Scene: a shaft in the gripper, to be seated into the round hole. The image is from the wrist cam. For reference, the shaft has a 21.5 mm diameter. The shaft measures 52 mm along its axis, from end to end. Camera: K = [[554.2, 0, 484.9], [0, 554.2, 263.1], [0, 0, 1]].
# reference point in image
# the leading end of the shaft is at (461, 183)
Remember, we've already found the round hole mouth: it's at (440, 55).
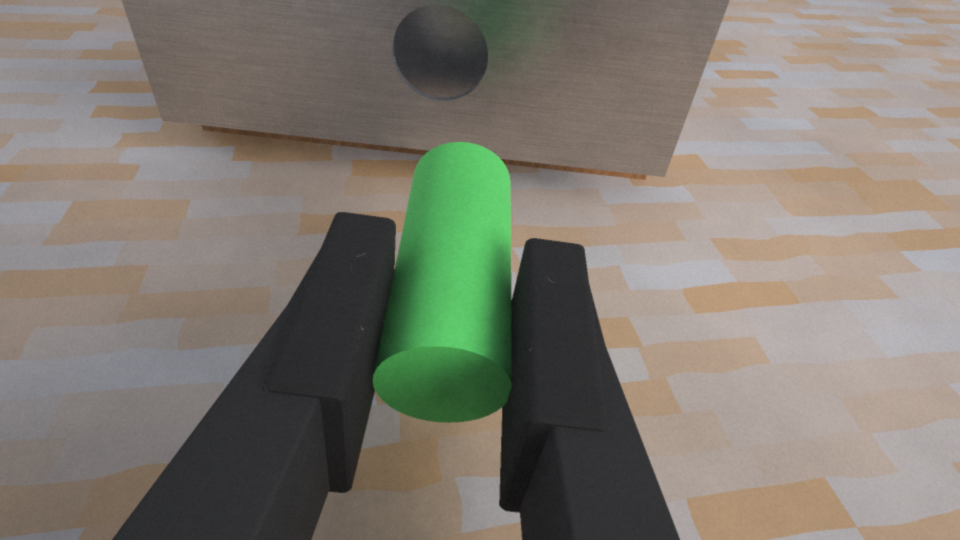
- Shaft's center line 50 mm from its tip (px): (443, 376)
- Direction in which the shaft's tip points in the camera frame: [0.03, -0.71, 0.71]
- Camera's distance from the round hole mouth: 15.6 cm
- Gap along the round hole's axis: 41.2 mm
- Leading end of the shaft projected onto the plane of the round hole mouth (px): (476, 98)
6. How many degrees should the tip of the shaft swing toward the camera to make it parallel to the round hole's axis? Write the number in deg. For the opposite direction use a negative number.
-2
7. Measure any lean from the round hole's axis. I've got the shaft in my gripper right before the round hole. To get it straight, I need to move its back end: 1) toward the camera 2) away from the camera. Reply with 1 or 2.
1
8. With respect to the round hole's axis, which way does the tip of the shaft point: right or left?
Left
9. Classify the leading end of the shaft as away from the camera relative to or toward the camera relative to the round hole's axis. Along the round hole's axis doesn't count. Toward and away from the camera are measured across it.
Away
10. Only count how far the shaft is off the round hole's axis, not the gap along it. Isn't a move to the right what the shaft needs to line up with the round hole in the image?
No
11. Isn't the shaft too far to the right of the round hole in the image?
Yes
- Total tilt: 3 degrees
